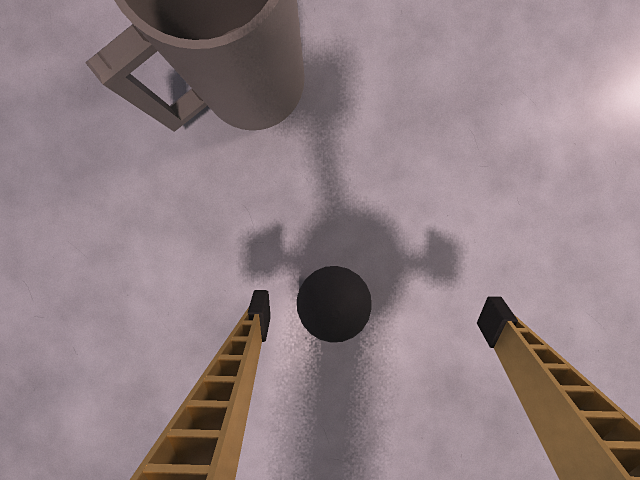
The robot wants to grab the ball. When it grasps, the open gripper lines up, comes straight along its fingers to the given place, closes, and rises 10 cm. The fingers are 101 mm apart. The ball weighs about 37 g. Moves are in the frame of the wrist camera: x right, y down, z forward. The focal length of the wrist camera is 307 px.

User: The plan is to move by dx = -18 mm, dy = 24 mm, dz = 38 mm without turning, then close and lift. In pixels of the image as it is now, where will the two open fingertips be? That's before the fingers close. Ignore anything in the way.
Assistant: [249, 331] and [417, 336]

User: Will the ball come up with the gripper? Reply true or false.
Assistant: false
